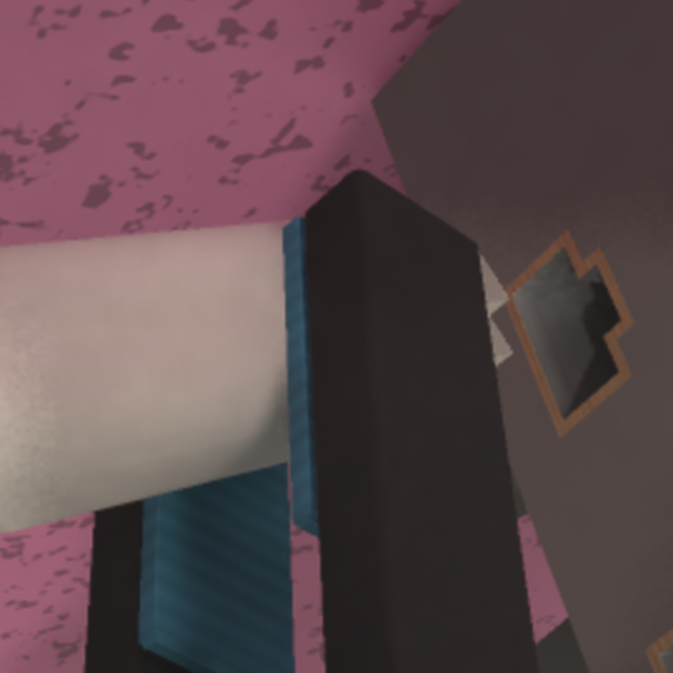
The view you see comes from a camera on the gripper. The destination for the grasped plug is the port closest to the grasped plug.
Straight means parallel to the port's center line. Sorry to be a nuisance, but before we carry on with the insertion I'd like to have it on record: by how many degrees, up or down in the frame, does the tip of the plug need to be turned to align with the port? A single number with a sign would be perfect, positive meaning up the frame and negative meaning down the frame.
-9°

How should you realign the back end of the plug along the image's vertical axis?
Tilt it up

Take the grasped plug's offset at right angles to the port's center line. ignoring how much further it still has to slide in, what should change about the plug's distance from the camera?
make it farther

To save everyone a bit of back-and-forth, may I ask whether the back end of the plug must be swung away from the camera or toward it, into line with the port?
Away
